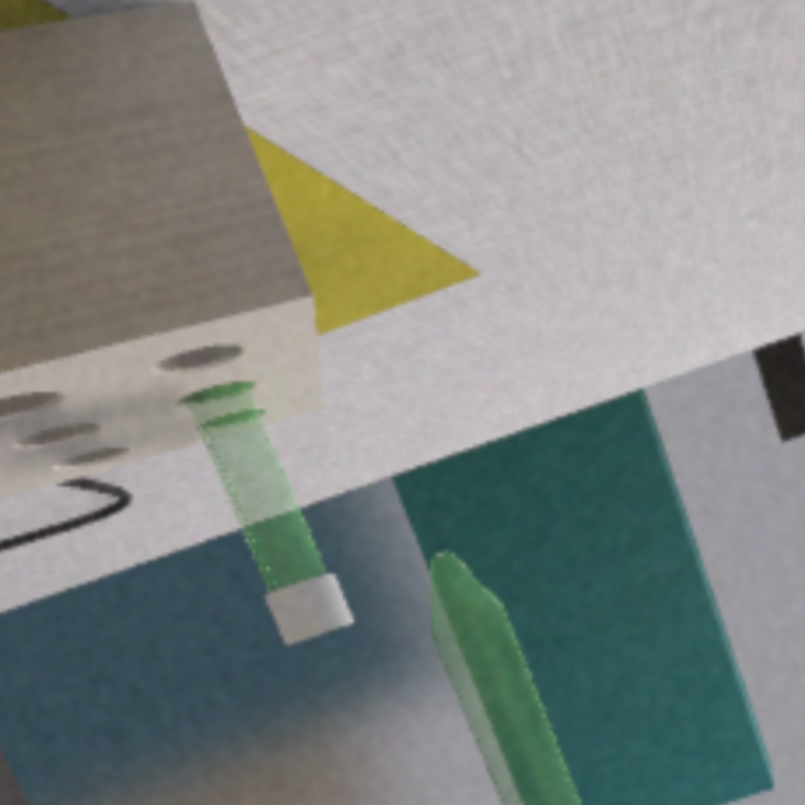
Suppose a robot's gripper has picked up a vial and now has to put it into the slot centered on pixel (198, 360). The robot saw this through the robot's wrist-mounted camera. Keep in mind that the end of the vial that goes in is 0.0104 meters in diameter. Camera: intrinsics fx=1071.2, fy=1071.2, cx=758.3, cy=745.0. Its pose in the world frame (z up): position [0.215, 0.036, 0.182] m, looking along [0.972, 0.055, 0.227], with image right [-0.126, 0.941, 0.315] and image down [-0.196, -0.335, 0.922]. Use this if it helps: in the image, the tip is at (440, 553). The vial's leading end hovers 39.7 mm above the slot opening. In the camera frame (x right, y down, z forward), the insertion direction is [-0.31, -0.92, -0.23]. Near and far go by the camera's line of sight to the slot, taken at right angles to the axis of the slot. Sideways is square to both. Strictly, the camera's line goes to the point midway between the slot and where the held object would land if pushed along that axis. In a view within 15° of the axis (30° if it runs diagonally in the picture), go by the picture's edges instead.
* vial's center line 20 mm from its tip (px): (495, 690)
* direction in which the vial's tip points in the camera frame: [-0.29, -0.90, -0.32]
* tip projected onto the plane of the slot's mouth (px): (320, 251)
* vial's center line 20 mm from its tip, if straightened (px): (495, 692)
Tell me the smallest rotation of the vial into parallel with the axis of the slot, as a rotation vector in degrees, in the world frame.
[-1, -5, 0]
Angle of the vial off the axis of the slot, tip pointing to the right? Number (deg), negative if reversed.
-1
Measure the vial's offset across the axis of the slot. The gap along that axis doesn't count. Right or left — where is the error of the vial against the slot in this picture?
Right
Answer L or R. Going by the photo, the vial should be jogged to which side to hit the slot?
L
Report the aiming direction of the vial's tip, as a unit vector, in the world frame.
[-0.09, 0.01, -1.00]
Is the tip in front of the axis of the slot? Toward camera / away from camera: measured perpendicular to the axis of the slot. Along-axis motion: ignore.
yes
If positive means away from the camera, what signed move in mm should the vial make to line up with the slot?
+36.8 mm
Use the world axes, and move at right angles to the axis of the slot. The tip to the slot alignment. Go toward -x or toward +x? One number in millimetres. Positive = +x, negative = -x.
31.3
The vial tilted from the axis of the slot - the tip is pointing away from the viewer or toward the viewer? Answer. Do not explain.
toward
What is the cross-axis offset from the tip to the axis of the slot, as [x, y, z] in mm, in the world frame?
[31.3, -28.3, 0.0]
